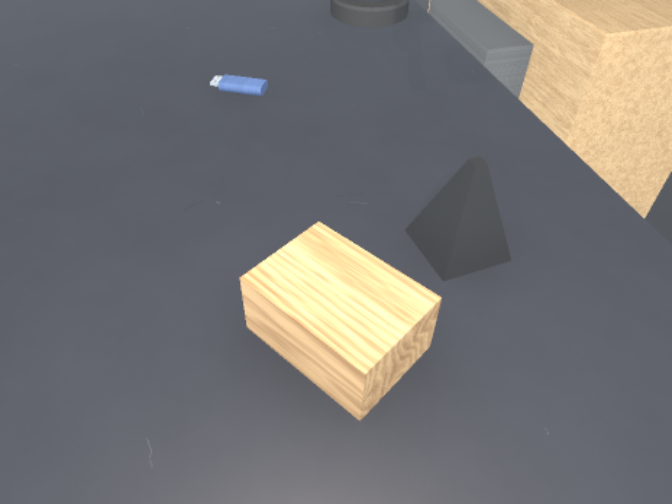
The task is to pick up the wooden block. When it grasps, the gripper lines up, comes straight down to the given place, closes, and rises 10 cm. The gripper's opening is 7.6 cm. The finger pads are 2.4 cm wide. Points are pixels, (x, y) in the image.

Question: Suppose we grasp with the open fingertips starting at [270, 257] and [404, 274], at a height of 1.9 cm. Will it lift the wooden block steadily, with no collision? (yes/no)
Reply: no
